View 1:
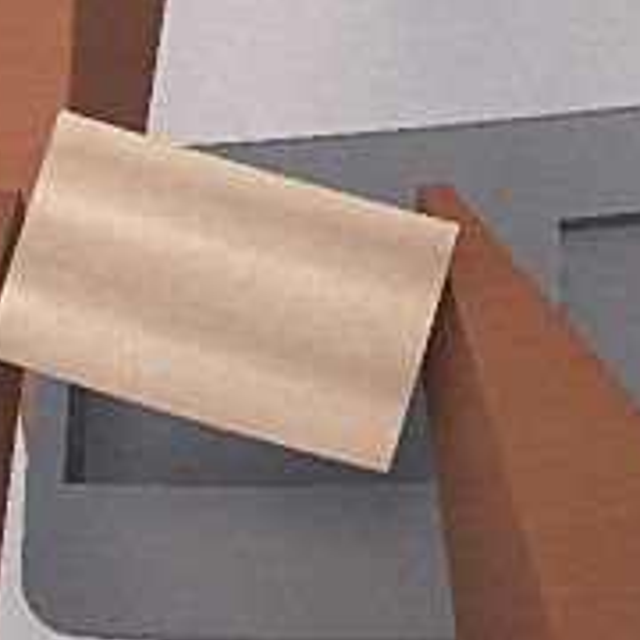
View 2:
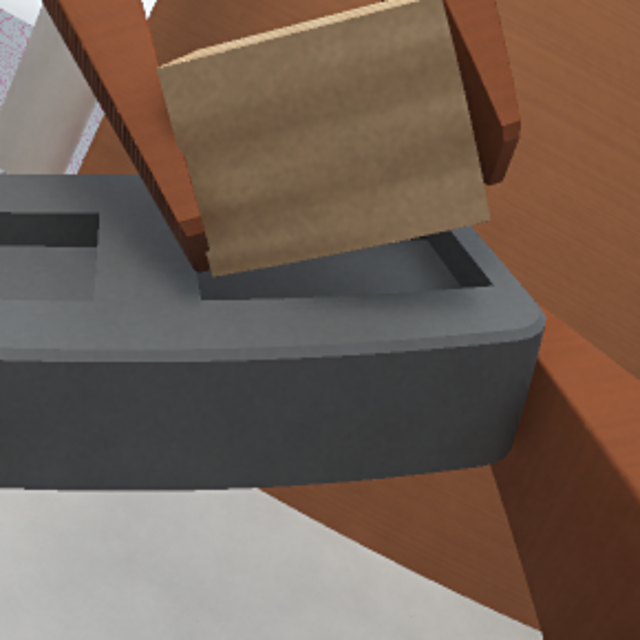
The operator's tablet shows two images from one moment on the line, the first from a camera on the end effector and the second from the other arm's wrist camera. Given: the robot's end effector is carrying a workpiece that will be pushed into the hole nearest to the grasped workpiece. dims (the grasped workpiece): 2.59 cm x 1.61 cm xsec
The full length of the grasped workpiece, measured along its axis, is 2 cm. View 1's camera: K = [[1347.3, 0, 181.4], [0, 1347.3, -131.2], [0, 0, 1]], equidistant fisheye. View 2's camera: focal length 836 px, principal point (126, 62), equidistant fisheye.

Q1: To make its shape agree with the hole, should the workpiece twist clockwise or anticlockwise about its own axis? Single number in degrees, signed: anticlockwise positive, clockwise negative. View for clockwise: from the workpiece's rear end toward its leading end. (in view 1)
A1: 17
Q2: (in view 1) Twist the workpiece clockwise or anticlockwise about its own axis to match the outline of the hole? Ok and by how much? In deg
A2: Anticlockwise, 17°
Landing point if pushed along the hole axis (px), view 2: (348, 271)
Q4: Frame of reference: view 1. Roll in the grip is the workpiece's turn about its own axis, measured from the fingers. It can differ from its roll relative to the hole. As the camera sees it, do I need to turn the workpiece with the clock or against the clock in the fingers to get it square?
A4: against
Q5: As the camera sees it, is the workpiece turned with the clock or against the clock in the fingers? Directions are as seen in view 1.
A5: with
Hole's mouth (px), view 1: (246, 363)
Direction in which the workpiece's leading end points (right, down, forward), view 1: [0.03, 0.29, 0.96]
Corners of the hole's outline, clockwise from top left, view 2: (187, 213), (431, 206), (494, 285), (201, 300)
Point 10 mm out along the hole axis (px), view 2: (340, 161)
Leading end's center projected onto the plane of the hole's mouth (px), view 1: (239, 301)
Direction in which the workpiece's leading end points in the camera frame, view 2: [0.26, 0.96, 0.03]
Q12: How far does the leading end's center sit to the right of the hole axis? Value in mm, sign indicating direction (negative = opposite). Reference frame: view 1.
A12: -0.5
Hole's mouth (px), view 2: (332, 249)
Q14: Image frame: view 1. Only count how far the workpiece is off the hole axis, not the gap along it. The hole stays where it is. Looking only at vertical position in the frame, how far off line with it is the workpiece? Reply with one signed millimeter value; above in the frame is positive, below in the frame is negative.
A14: +5.0 mm
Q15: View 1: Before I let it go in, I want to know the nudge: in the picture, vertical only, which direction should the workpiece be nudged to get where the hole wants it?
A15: Down
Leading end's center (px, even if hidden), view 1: (222, 289)
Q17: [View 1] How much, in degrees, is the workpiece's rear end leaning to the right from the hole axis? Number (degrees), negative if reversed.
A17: 15
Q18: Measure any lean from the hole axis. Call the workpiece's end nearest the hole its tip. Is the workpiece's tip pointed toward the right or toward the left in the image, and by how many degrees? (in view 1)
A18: Toward the left, 15°
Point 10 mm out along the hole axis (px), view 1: (211, 343)
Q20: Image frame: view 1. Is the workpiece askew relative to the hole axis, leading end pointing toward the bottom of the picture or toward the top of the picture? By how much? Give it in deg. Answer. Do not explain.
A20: Up, 13°
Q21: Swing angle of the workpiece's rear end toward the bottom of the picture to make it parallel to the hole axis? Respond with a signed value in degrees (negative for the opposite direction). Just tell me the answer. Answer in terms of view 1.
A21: -13
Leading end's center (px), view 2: (354, 224)
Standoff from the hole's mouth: 5.2 mm
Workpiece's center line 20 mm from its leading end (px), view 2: (305, 27)
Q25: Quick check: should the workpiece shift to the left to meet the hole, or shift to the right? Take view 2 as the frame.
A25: It should shift to the left.
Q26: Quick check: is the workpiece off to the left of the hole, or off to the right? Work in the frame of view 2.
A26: It's off to the right.
